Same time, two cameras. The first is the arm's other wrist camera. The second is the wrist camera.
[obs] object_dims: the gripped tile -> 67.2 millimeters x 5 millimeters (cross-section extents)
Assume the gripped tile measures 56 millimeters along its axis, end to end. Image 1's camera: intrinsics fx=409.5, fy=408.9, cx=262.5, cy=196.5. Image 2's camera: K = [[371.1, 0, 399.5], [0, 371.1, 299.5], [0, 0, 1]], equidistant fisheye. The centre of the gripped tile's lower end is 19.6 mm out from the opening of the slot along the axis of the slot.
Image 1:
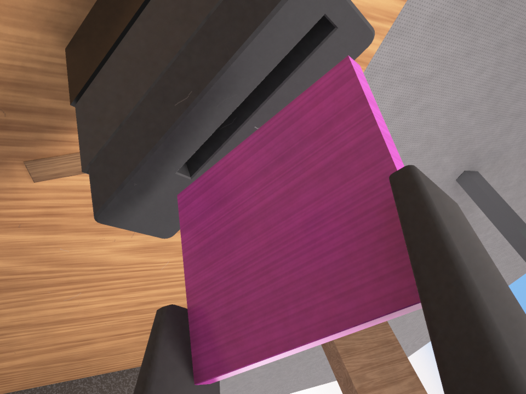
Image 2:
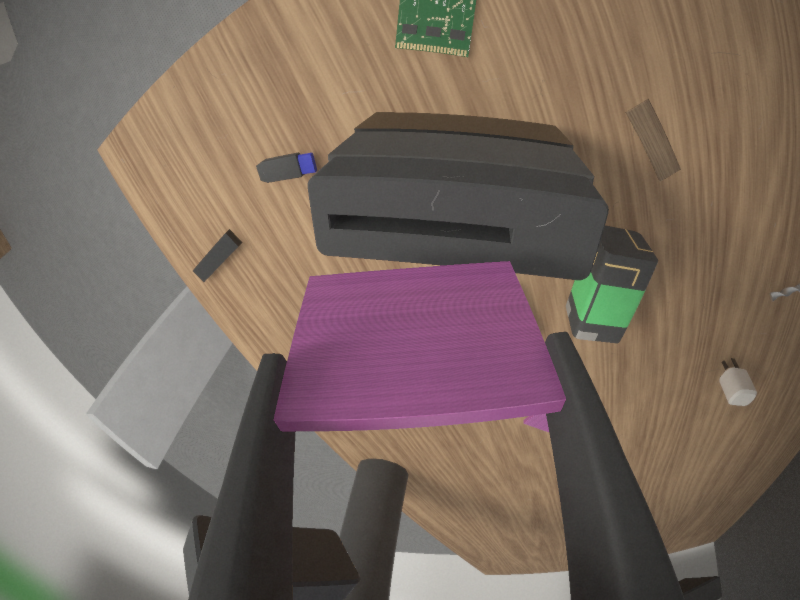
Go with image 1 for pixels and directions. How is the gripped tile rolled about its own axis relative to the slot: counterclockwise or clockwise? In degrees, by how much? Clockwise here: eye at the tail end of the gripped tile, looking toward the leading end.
counterclockwise, 4°
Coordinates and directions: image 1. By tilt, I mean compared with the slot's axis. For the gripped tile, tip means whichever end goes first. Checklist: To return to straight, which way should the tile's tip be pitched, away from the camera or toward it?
The tip should be pitched 5° away from the camera.
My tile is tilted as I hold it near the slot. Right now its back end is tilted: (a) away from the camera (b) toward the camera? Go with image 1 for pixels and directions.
a
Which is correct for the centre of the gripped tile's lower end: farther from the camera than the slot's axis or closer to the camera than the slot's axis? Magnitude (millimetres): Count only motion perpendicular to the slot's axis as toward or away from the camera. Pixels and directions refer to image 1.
closer, 6.3 mm
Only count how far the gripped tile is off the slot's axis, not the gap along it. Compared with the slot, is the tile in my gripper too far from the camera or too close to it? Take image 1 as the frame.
It's too close to the camera.
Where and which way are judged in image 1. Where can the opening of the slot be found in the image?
(249, 106)
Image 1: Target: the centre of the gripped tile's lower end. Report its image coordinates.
(254, 139)
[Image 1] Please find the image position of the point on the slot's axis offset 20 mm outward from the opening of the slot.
(271, 149)
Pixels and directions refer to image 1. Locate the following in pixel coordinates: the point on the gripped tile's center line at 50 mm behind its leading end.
(295, 319)
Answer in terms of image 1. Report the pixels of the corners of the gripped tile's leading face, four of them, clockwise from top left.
(177, 194), (348, 54), (359, 64), (189, 198)
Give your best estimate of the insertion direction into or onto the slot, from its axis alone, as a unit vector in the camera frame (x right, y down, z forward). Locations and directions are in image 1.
[-0.33, -0.74, 0.59]
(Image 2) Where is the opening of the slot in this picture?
(418, 227)
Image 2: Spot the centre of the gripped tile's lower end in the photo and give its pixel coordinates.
(410, 273)
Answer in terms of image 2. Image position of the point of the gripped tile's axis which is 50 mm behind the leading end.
(419, 399)
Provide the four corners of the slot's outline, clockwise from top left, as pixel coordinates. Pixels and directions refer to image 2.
(328, 215), (513, 229), (511, 244), (330, 229)
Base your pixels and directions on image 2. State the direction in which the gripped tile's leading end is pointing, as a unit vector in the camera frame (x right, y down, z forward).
[-0.02, -0.64, 0.77]
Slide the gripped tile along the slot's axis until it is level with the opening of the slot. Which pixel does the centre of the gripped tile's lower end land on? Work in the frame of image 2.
(418, 244)
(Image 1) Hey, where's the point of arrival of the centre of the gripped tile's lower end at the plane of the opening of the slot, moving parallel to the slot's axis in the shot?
(234, 97)
